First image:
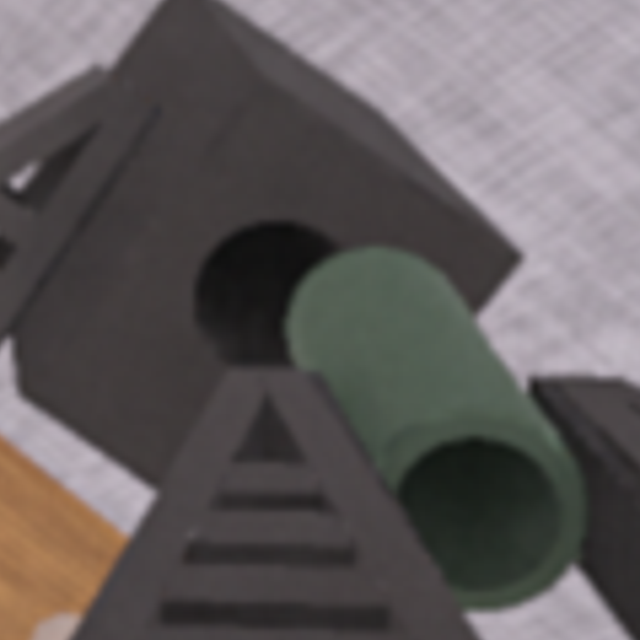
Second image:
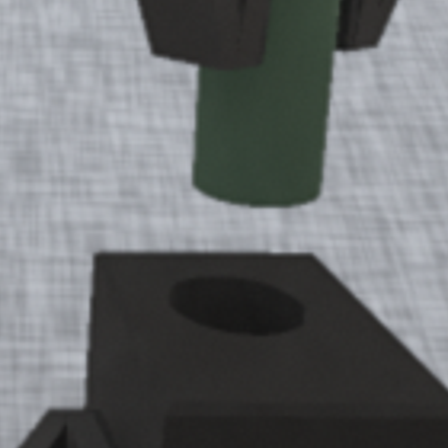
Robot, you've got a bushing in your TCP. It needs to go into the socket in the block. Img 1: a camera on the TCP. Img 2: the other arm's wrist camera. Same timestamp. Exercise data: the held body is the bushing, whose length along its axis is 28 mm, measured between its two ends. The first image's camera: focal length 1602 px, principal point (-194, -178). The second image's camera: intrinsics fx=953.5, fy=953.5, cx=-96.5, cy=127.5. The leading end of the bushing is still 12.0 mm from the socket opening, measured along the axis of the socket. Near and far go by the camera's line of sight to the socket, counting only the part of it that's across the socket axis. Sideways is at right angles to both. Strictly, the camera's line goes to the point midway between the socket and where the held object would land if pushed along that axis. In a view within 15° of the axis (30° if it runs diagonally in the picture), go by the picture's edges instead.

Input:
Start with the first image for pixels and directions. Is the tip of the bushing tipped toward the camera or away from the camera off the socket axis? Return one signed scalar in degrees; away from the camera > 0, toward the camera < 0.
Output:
1
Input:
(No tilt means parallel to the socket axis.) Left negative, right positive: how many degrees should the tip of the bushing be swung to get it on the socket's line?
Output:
-2°
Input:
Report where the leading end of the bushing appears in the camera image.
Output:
(376, 331)
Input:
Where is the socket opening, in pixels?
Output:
(277, 301)
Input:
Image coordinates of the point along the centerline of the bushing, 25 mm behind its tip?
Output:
(465, 493)
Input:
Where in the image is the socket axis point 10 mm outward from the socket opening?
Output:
(304, 350)
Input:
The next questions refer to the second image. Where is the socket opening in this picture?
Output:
(235, 303)
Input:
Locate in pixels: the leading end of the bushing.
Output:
(255, 185)
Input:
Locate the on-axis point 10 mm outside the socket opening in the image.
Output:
(244, 218)
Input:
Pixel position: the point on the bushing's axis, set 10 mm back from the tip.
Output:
(261, 99)
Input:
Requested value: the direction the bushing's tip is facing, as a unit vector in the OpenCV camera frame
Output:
[0.04, 0.96, 0.29]
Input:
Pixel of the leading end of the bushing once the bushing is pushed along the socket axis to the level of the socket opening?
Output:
(244, 284)
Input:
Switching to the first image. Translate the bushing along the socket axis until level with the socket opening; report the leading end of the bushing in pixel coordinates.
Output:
(338, 273)
